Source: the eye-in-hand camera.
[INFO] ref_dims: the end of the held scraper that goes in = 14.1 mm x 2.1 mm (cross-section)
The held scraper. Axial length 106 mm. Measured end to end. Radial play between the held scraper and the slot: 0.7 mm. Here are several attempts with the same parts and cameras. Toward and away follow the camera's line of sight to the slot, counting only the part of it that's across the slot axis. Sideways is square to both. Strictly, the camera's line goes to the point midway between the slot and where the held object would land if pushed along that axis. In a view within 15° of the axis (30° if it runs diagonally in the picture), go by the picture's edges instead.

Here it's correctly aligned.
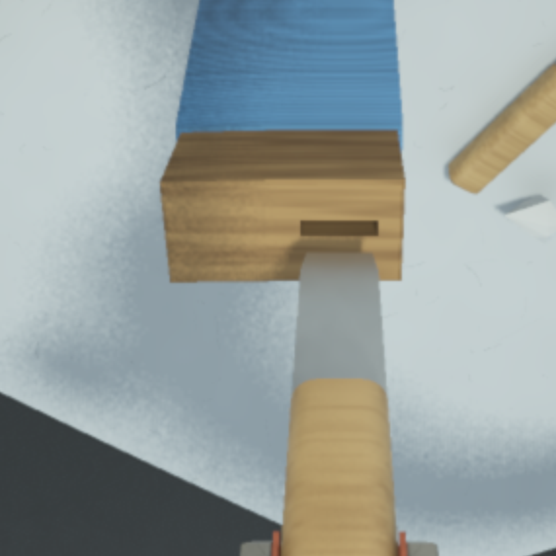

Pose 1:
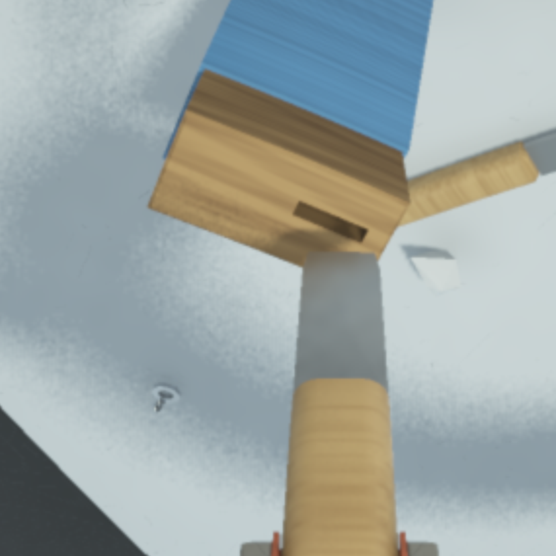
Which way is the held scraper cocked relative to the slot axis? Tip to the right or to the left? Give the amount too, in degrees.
0 degrees

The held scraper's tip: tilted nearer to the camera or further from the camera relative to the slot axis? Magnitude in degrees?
0 degrees
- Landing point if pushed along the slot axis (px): (341, 222)

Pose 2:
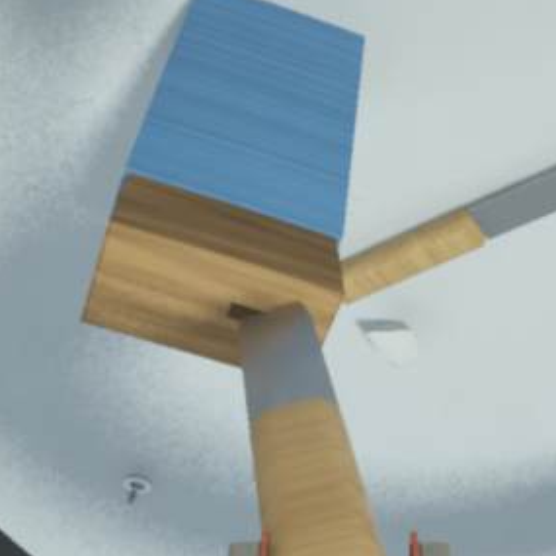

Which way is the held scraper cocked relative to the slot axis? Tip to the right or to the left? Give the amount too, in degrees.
Left, 4 degrees

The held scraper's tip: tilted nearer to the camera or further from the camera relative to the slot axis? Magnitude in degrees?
Further, 5 degrees
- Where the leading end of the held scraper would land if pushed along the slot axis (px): (272, 307)

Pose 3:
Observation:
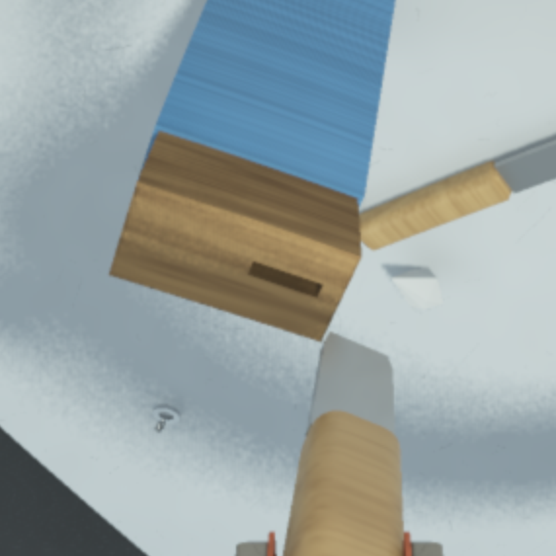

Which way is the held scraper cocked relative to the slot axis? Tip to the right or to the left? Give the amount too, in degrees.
Right, 3 degrees

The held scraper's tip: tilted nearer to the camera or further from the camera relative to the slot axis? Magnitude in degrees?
Further, 15 degrees
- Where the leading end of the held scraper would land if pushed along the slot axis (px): (355, 304)

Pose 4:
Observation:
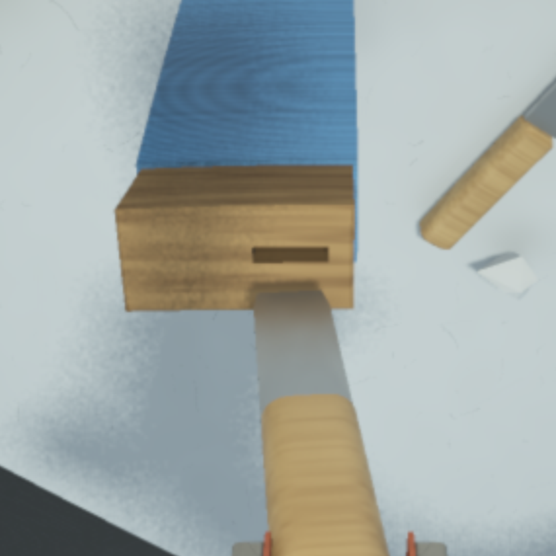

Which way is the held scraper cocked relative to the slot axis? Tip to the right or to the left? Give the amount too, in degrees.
Left, 6 degrees

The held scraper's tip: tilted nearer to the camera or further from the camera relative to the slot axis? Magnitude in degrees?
Further, 1 degree
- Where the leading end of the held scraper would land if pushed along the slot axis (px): (292, 272)

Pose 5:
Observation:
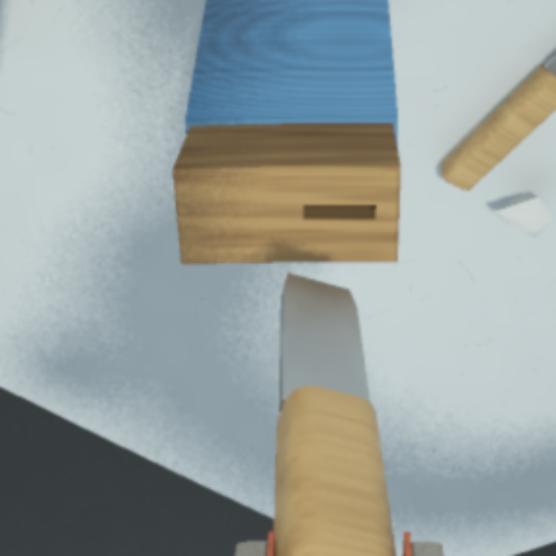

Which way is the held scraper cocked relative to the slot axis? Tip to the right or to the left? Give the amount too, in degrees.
Left, 2 degrees

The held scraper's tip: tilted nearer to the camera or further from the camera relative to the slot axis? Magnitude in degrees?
Further, 4 degrees
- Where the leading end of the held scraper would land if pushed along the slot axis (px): (319, 225)

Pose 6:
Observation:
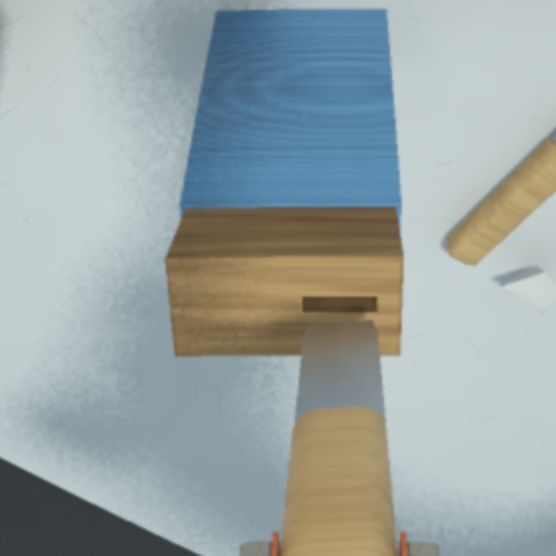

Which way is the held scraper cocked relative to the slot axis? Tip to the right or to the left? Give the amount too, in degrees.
0 degrees

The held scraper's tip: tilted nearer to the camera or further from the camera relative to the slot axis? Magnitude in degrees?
Further, 7 degrees
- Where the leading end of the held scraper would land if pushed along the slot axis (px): (340, 304)

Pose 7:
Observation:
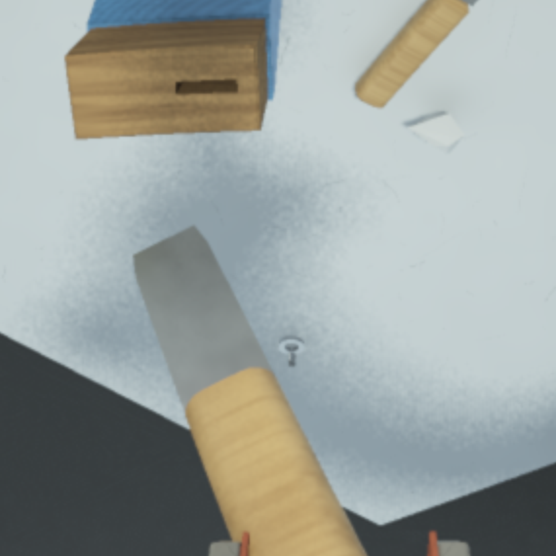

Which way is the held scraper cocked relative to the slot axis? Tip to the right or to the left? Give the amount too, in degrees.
Left, 21 degrees
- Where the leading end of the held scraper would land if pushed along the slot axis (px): (211, 113)
